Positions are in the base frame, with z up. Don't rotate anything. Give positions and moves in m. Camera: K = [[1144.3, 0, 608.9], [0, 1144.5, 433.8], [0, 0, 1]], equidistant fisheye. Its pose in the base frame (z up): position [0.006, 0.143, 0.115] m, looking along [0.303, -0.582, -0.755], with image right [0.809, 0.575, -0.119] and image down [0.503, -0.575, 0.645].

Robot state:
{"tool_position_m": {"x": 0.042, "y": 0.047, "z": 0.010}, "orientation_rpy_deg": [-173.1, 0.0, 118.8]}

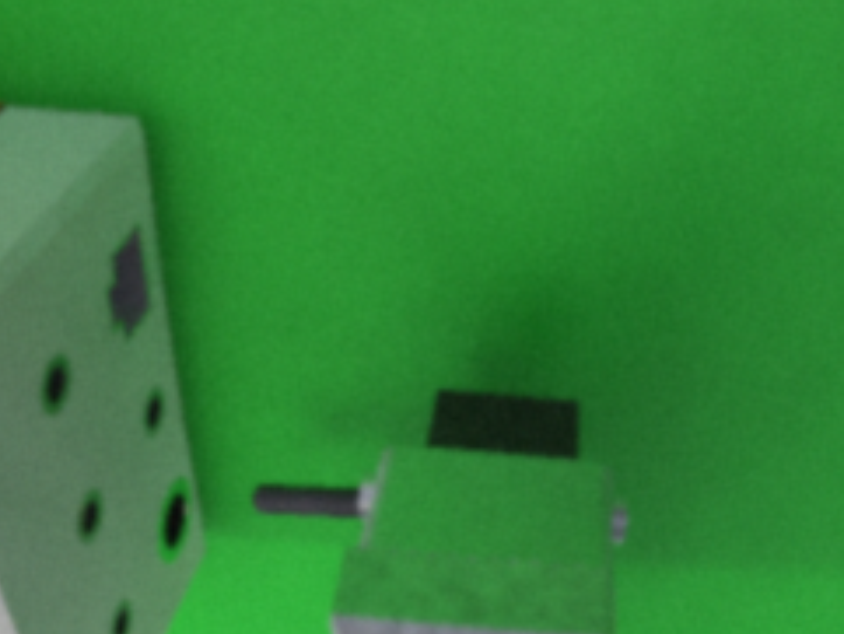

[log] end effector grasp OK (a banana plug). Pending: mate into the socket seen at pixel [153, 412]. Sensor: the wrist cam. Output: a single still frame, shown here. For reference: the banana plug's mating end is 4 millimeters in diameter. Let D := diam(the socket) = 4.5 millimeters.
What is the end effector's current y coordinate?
0.047
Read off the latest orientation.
[-173.1, 0.0, 118.8]
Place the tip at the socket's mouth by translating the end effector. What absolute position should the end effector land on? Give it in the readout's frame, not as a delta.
{"x": 0.025, "y": 0.045, "z": 0.005}
